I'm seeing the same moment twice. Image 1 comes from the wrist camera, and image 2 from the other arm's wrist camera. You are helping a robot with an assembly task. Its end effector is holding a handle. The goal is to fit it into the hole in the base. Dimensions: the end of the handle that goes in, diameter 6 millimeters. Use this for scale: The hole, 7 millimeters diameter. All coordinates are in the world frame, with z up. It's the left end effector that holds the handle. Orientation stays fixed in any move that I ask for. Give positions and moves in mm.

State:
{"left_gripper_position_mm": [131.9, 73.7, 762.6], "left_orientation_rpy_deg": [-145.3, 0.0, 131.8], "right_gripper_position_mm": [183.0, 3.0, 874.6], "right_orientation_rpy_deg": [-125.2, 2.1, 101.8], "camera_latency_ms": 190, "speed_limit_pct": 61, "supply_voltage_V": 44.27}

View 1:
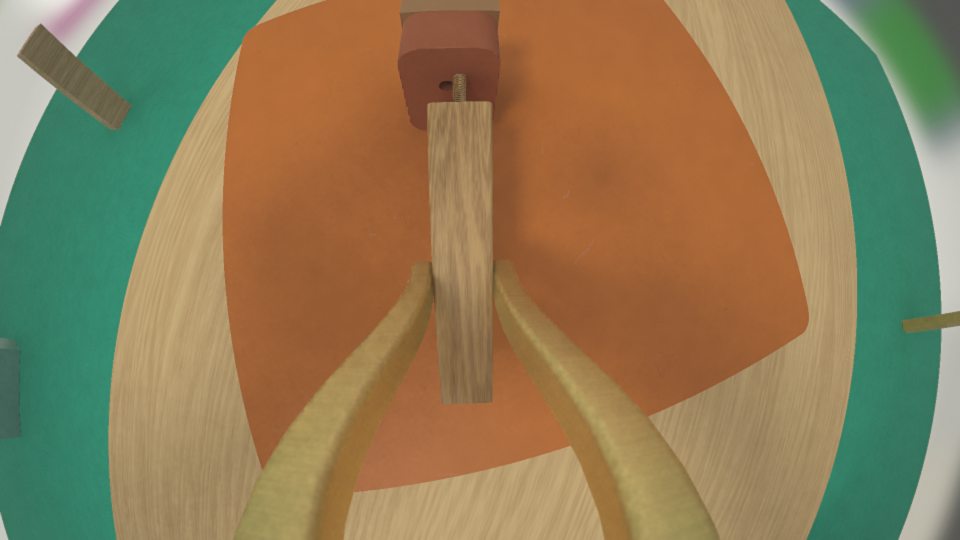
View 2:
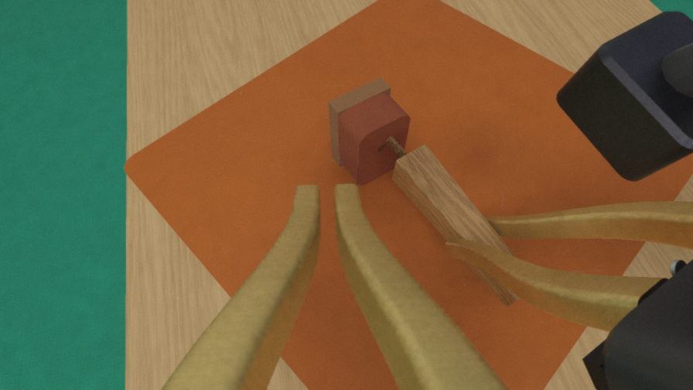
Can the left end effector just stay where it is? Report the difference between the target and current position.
[0.0, 0.0, 0.0]
